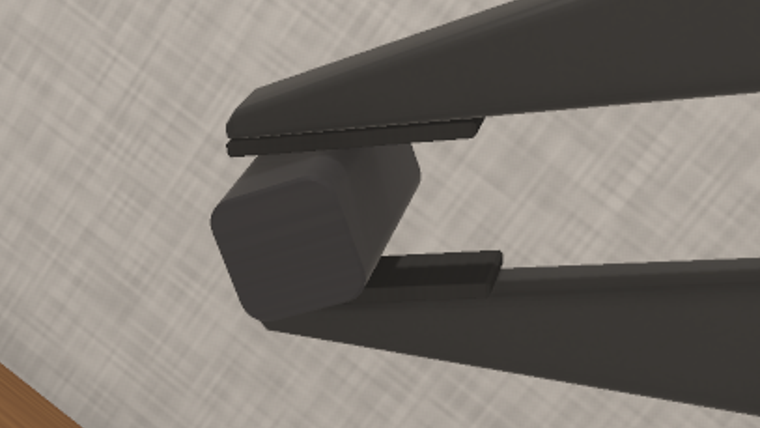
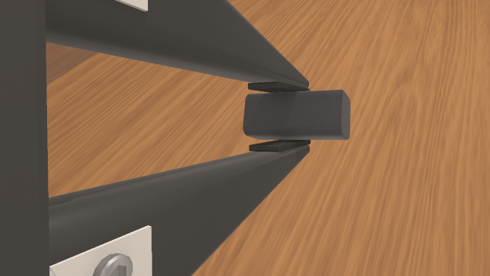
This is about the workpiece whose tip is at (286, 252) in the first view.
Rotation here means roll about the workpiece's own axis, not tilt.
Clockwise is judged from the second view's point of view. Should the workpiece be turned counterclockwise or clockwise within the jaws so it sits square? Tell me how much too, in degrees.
counterclockwise, 13°
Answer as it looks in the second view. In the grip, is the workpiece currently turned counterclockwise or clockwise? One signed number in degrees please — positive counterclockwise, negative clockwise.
-13
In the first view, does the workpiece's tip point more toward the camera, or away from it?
toward
